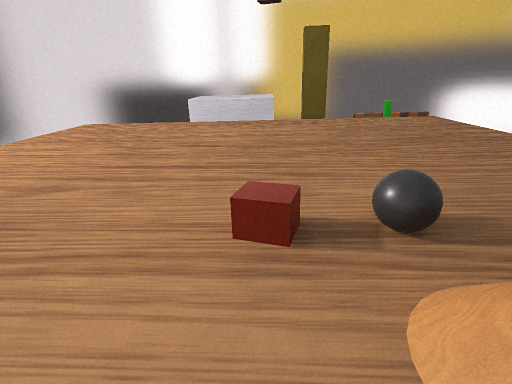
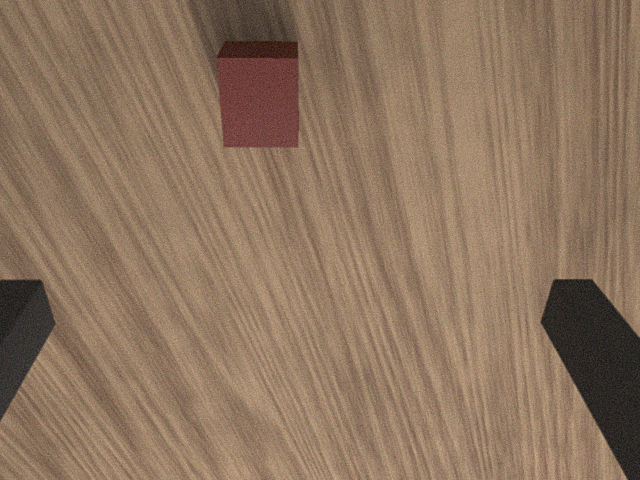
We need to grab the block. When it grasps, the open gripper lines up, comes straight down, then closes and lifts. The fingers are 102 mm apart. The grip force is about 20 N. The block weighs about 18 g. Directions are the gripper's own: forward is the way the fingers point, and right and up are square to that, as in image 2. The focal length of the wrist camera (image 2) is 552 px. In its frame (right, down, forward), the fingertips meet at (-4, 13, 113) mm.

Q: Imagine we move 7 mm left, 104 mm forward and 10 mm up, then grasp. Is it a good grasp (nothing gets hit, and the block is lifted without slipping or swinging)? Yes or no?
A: Yes

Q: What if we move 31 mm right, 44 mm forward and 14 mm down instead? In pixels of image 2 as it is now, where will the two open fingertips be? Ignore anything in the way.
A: (231, 245) and (583, 245)
